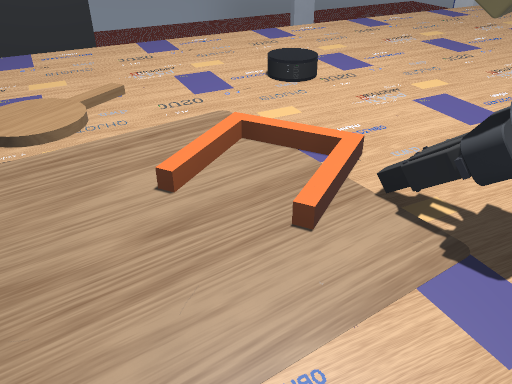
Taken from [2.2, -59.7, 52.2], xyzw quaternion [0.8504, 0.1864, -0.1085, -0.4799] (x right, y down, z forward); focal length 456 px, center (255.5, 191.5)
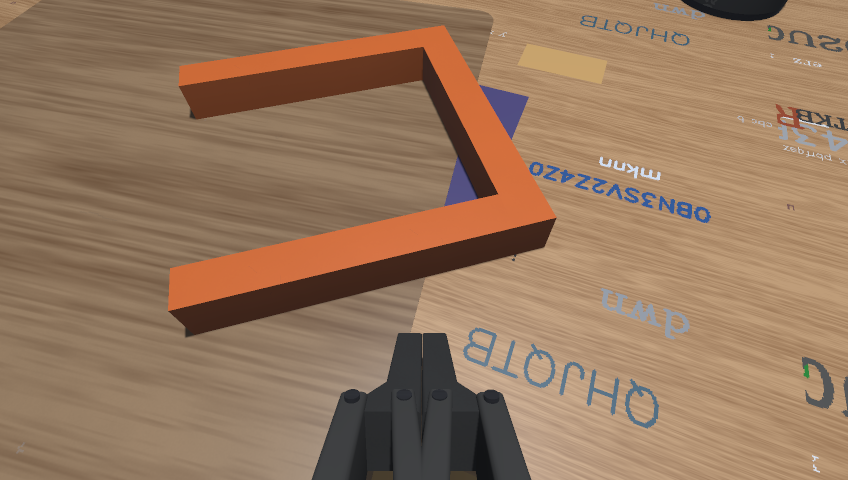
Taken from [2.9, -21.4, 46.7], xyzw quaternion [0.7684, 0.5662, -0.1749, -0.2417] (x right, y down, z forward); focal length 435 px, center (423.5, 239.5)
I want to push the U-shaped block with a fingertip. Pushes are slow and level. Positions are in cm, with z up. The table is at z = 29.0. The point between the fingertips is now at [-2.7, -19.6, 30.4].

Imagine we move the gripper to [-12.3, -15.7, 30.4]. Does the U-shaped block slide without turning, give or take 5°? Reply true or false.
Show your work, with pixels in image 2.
The push goes from [422, 357] to [438, 163].
In image 2, it goes mostly up.
The center of mass is at [380, 141].
The push's line passes right of the center of mass.
Pushing up, right of the center of mass, turns it counterclockwise.
Answer: false

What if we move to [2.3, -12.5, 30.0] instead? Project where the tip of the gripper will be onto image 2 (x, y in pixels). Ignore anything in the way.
[653, 435]
